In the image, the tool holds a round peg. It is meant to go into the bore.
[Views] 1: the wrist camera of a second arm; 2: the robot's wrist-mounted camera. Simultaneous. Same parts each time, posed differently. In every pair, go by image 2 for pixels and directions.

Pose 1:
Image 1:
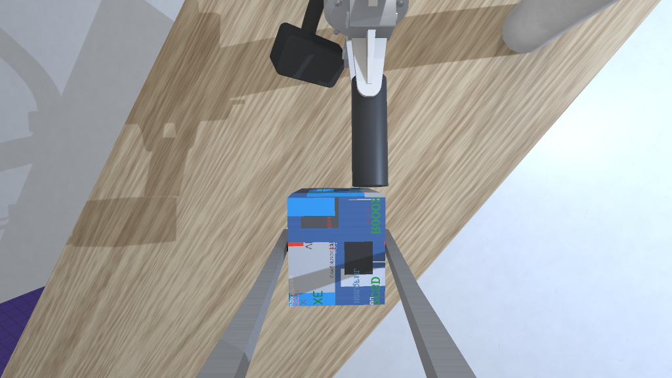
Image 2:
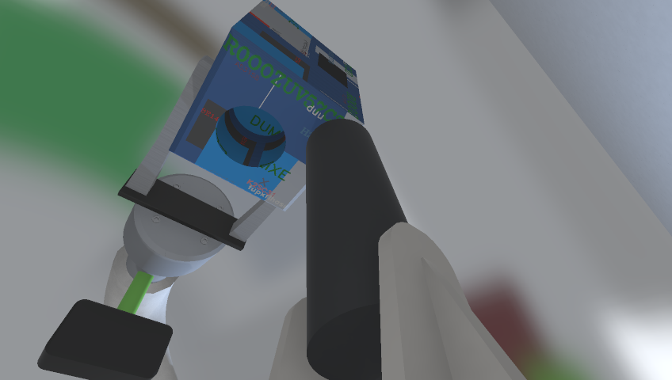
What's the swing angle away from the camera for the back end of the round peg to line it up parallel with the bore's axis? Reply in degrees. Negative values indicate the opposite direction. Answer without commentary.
+6

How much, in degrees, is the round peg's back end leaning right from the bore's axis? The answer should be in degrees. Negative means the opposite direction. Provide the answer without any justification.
+3
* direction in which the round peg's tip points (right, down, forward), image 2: [-0.08, -0.55, 0.83]

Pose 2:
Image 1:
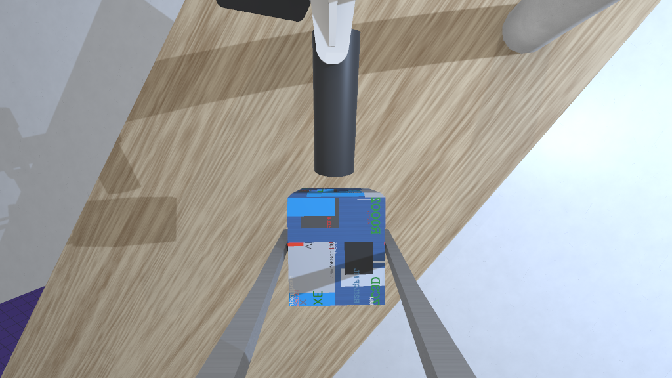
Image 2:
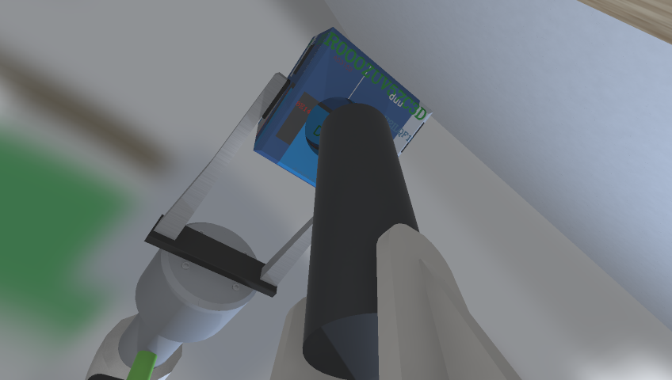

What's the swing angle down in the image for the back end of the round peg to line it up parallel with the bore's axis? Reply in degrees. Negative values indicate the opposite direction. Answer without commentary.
-16

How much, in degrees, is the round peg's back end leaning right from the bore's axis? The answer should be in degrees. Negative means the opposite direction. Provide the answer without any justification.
-10
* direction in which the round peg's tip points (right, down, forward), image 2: [0.00, -0.62, 0.78]
